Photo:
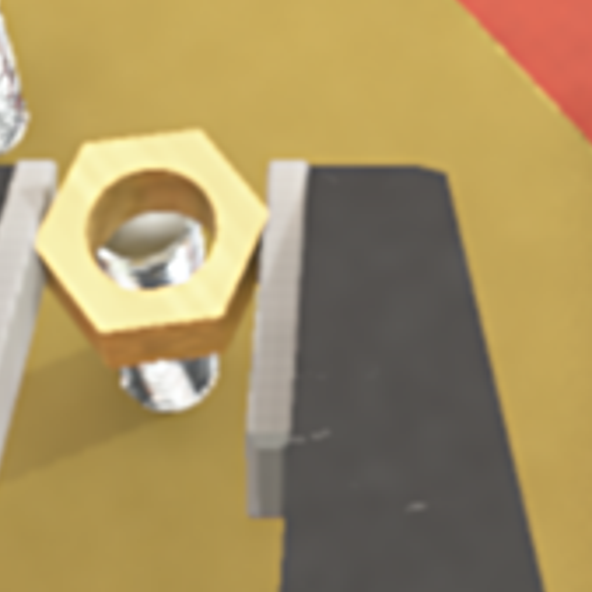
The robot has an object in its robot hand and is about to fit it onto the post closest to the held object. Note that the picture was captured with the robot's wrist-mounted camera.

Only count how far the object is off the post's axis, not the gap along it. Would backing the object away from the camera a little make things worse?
No
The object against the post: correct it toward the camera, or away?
away
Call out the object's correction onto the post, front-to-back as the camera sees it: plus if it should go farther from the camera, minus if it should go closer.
+4.4 mm
